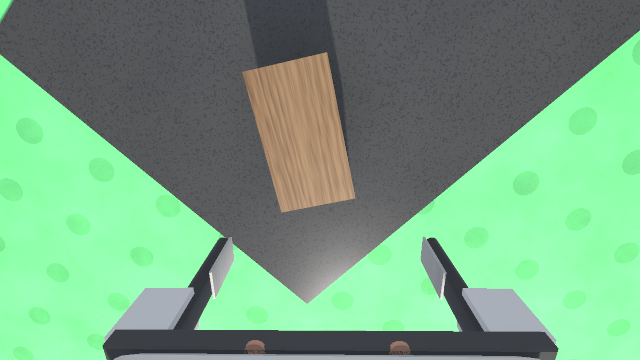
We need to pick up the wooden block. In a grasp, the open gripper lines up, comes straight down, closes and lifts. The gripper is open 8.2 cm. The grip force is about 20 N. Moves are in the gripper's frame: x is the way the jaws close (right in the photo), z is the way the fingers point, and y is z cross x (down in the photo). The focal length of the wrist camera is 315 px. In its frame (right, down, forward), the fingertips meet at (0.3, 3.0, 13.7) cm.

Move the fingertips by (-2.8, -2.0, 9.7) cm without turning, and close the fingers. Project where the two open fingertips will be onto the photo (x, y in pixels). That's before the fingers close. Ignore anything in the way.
(228, 151) and (344, 150)

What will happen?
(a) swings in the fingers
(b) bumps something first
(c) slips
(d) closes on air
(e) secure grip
b

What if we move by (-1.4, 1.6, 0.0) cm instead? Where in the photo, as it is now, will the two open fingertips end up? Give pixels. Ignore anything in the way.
(207, 279) and (387, 279)

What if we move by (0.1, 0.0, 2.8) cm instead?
(250, 220) and (408, 219)

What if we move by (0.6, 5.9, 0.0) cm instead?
(257, 351) and (422, 353)

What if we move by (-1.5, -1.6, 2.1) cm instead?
(212, 196) and (381, 195)
